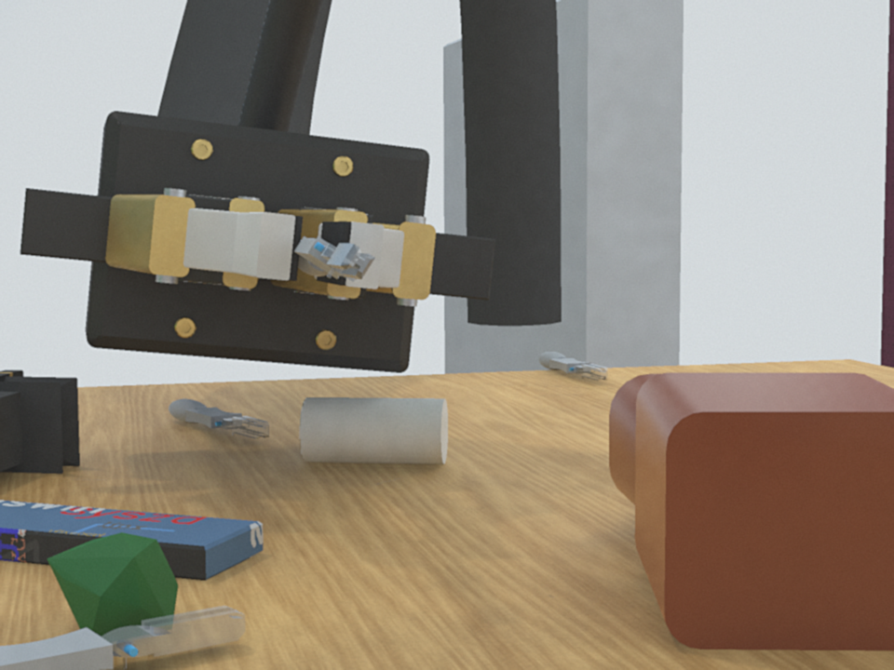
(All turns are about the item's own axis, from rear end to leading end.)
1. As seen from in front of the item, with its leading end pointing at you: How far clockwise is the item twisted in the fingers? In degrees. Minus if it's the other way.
27
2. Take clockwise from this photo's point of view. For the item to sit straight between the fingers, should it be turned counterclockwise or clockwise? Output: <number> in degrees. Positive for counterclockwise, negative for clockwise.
27
